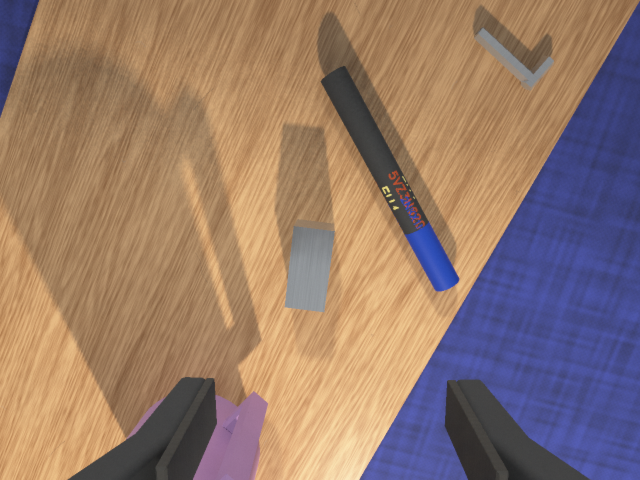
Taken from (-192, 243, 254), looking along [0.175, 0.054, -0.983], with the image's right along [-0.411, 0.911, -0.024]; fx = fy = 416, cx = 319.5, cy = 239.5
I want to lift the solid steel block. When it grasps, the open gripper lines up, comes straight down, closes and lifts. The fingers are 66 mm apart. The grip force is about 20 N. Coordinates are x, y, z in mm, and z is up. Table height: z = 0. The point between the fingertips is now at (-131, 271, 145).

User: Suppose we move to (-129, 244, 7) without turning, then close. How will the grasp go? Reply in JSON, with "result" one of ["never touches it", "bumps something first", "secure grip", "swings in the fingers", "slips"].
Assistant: {"result": "secure grip"}

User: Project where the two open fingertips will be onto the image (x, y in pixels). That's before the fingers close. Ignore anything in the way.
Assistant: (235, 259) and (343, 259)

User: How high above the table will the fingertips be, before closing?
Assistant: 7 mm

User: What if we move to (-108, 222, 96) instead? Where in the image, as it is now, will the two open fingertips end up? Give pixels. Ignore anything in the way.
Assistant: (116, 332) and (278, 333)

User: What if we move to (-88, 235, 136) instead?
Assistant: (70, 452) and (273, 454)

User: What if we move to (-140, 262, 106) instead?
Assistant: (230, 312) and (407, 313)
